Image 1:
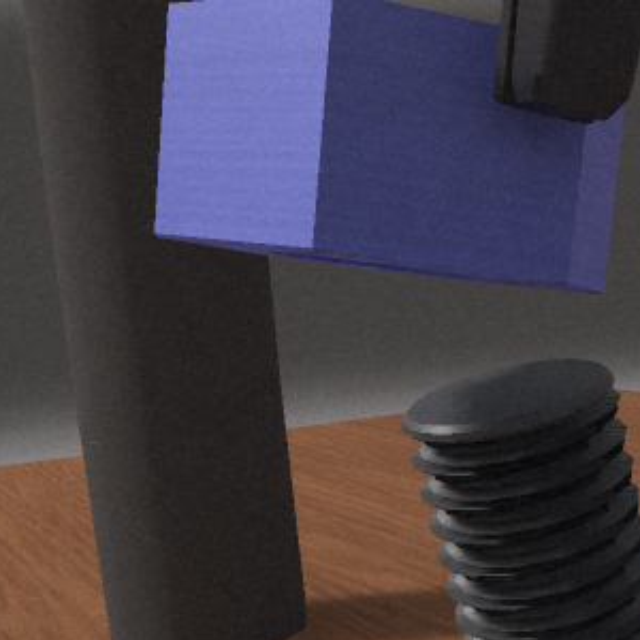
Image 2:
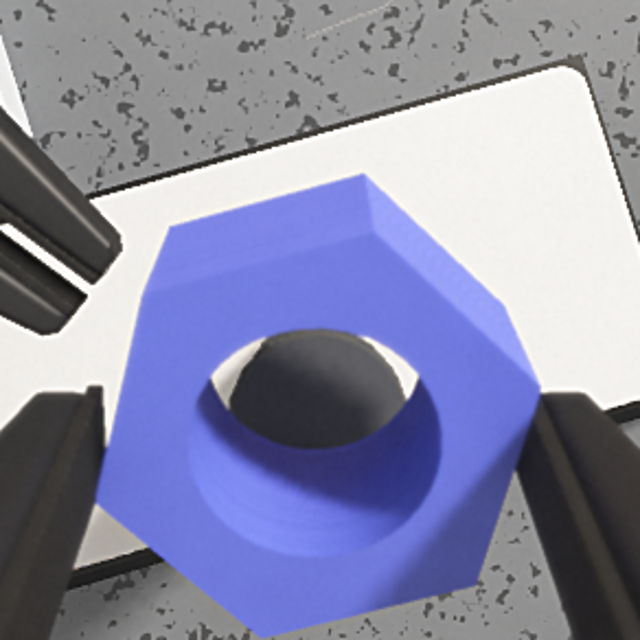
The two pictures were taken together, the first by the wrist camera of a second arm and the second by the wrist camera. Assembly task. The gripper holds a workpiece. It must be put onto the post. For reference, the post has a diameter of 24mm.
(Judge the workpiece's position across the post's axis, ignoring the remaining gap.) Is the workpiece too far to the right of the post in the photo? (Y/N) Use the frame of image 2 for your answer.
N
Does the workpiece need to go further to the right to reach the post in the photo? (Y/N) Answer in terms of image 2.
Y
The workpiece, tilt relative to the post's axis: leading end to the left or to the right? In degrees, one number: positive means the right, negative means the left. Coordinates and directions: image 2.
1
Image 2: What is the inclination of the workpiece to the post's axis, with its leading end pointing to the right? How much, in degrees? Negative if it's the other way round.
1
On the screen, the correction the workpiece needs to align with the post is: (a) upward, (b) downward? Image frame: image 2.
(b) downward
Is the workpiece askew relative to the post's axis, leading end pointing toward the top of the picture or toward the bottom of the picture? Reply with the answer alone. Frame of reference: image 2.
up
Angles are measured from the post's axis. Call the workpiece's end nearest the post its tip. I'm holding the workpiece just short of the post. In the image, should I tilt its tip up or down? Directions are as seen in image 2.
Down
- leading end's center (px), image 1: (395, 268)
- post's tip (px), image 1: (506, 390)
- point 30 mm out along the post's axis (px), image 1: (437, 102)
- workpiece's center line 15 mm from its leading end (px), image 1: (409, 111)
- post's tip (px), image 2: (319, 421)
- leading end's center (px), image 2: (314, 353)
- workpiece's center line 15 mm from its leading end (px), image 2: (314, 418)
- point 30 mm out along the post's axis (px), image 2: (325, 457)
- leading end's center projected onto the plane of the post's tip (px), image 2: (312, 347)
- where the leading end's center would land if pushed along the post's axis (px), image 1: (435, 419)
